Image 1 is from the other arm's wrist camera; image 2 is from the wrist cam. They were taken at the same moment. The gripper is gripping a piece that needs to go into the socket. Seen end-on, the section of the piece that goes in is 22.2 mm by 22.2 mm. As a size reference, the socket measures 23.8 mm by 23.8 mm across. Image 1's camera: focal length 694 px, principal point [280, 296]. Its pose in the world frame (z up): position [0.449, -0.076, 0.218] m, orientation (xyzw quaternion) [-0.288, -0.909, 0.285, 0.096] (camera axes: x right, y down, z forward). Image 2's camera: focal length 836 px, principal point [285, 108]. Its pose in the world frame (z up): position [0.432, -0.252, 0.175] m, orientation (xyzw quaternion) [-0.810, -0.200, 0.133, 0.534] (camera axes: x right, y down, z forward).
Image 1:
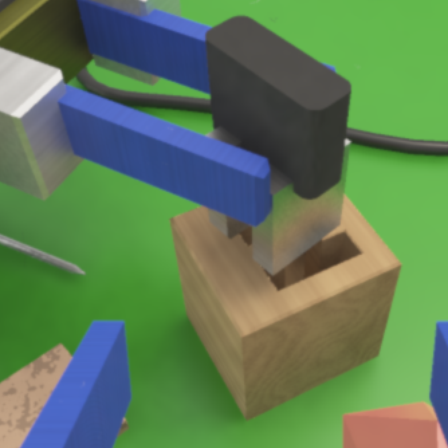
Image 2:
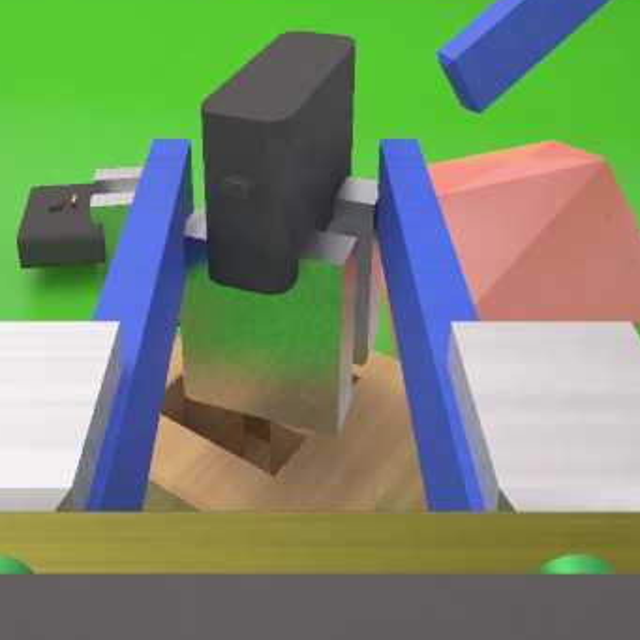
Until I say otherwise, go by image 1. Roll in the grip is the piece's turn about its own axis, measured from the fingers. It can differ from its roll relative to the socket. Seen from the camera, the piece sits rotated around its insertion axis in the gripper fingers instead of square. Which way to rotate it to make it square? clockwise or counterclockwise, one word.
counterclockwise
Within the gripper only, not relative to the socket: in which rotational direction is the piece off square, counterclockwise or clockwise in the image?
Clockwise
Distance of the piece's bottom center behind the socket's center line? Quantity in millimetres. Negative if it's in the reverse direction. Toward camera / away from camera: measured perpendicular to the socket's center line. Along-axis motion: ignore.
-2.7
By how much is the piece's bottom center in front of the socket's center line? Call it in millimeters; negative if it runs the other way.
+2.7
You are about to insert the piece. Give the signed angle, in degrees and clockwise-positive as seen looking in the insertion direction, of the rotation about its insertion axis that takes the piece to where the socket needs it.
+15°
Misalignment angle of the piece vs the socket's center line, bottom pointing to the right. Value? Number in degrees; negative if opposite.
0
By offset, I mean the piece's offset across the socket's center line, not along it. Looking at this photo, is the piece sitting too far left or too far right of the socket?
It's sitting too far left.
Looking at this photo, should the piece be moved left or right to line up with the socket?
It should be moved right.
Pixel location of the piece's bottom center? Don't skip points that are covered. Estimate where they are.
[274, 226]
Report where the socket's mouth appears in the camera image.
[296, 237]
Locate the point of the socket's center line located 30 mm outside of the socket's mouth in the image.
[301, 148]
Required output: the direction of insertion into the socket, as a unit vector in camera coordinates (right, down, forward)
[-0.01, 0.57, 0.82]
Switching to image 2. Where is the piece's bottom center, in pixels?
[286, 368]
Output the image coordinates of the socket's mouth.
[255, 389]
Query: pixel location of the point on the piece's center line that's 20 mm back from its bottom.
[286, 252]
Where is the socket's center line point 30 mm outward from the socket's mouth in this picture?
[252, 221]
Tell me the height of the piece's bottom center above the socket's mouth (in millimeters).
7.3 mm
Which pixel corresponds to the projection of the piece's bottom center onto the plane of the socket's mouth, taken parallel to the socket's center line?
[286, 407]
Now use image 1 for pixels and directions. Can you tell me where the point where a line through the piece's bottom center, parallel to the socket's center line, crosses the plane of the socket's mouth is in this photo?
[274, 245]
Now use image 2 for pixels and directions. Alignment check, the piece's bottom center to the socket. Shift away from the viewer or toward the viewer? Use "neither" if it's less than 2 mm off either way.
away
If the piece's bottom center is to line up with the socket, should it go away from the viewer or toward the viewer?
away
